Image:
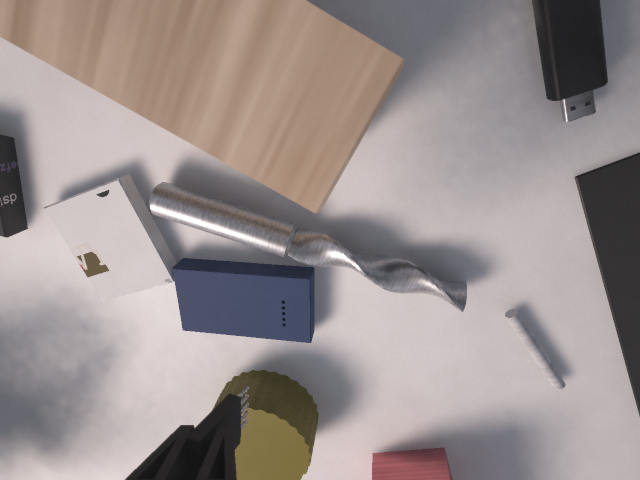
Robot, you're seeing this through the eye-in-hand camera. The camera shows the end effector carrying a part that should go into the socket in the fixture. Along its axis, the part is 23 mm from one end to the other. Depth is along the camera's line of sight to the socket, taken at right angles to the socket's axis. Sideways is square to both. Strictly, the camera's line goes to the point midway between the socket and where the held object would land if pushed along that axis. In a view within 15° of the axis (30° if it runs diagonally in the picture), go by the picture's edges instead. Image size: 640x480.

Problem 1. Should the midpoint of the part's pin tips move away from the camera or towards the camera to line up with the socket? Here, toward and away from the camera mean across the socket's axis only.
towards
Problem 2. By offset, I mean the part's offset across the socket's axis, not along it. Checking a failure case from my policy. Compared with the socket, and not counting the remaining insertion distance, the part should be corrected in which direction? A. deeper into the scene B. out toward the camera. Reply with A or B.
B
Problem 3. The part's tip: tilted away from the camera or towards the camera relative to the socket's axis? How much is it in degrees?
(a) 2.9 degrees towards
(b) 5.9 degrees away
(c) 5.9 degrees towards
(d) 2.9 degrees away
b
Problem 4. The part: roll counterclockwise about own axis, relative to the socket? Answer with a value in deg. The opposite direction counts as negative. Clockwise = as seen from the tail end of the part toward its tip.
-0.4
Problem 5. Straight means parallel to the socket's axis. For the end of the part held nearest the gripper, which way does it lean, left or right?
left
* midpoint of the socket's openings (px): (283, 313)
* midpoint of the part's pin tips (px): (247, 404)
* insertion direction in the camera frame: [0.15, -0.39, 0.91]
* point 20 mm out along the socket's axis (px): (269, 348)
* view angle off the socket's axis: 36.6 degrees
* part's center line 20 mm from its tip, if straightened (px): (219, 471)
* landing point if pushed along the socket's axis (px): (283, 317)
